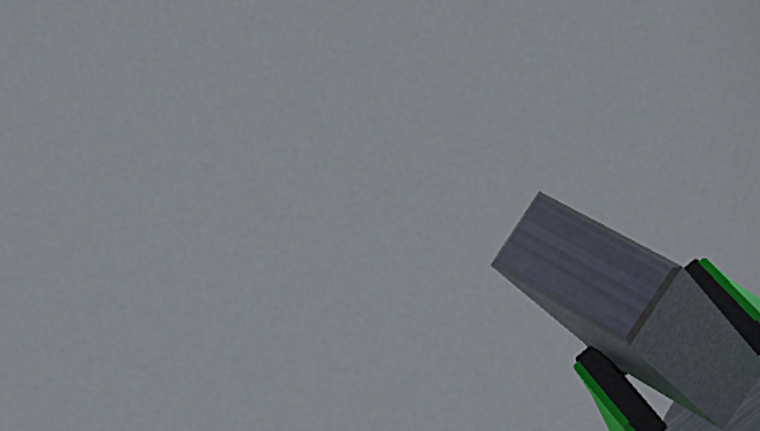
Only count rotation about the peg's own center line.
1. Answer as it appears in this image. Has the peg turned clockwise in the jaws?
No

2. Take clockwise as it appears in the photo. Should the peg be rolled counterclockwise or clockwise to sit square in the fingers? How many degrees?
17 deg clockwise

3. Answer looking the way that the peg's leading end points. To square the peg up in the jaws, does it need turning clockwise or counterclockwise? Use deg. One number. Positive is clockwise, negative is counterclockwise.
-17
